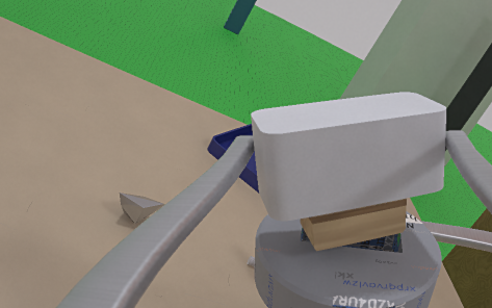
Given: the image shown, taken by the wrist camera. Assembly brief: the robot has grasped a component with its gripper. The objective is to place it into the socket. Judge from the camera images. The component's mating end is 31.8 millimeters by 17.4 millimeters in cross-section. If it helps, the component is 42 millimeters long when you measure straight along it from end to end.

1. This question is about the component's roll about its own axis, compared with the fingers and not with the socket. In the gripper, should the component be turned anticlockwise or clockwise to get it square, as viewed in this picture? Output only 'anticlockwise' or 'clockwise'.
clockwise
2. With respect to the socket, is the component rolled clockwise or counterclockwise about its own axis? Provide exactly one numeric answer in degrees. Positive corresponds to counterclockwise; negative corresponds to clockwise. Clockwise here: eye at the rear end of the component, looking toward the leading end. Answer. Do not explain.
+21.1
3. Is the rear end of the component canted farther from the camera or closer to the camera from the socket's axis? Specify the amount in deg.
4.8 degrees farther
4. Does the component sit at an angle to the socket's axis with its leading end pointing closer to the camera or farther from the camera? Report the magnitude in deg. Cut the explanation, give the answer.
4.8 degrees closer
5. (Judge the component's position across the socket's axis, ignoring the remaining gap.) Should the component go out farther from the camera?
Yes
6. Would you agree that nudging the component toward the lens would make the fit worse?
Yes
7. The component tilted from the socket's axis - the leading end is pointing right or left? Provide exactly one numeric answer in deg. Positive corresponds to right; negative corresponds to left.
+9.5
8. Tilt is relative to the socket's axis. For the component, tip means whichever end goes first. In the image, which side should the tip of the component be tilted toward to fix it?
Left
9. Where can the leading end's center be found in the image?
[352, 230]
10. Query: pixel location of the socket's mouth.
[352, 229]
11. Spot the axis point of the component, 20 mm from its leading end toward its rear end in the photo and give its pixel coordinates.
[350, 176]
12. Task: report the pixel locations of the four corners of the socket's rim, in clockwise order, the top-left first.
[305, 207], [398, 218], [402, 252], [299, 240]
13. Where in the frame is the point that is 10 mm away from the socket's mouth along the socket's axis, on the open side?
[355, 206]
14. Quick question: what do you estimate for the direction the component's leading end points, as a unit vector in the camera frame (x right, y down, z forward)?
[0.05, 0.95, 0.32]
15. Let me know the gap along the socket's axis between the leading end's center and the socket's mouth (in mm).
6
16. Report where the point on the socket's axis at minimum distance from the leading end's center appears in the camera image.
[354, 216]
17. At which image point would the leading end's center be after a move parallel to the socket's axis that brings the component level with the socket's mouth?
[349, 243]
